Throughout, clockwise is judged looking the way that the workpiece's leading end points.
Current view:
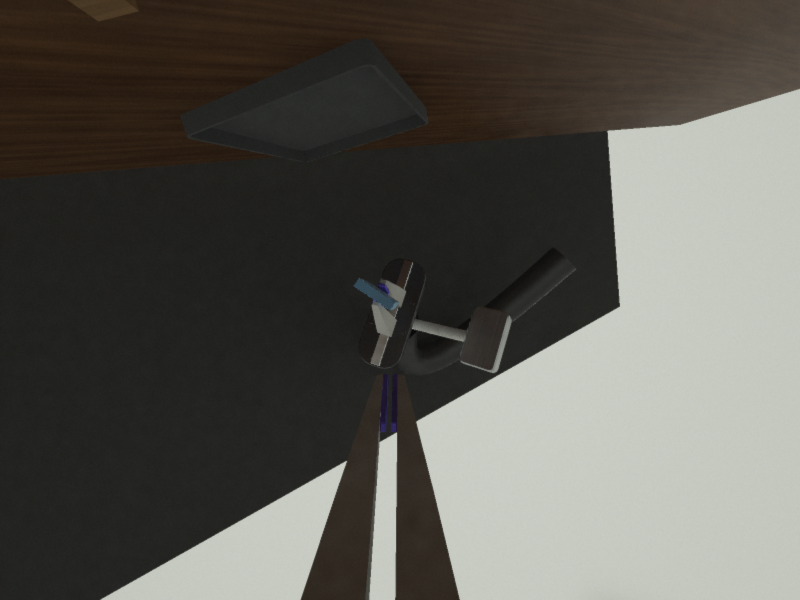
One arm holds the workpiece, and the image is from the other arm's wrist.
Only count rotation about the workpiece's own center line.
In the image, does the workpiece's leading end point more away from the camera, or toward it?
toward
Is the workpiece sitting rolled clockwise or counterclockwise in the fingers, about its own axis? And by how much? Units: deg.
counterclockwise, 16.1°
